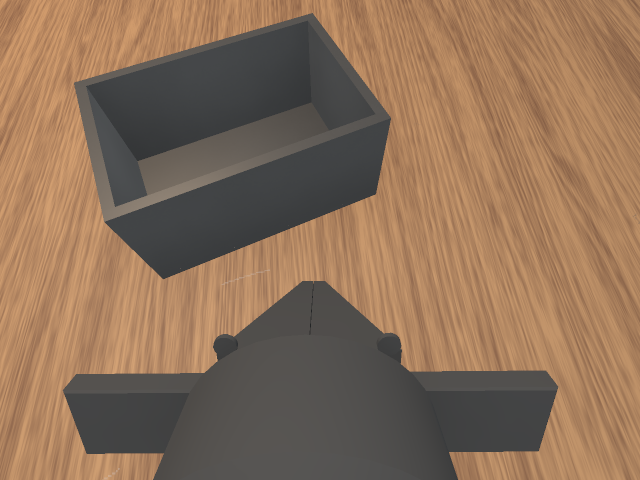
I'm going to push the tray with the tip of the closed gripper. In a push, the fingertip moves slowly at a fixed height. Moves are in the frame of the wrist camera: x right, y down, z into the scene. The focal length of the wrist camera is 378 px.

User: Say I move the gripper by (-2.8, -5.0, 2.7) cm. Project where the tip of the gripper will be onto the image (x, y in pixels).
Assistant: (250, 173)

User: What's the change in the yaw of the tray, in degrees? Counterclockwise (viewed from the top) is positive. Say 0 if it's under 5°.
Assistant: 0

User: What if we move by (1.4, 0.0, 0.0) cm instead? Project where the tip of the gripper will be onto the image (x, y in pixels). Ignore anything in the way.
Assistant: (353, 302)

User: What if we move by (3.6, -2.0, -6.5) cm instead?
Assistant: (507, 252)

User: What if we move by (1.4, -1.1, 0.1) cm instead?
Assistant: (353, 271)

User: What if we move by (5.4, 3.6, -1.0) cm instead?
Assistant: (479, 417)
